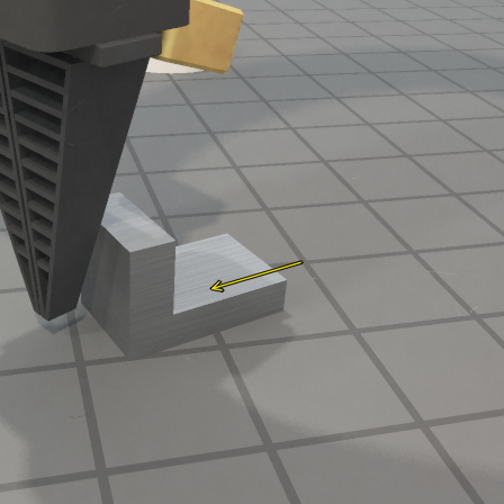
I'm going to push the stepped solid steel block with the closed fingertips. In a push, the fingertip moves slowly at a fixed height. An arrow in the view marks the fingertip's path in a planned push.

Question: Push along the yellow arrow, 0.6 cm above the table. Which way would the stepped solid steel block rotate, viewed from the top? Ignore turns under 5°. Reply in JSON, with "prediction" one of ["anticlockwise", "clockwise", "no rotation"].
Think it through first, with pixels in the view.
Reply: The push goes from (301, 262) to (212, 288).
In the view, it goes mostly left.
The center of mass is at (163, 280). Projected to the push's height, it's at (163, 300).
The push's line passes through the center of mass.
Pushing left, through the center of mass, slides it with almost no turn.
Answer: {"prediction": "no rotation"}
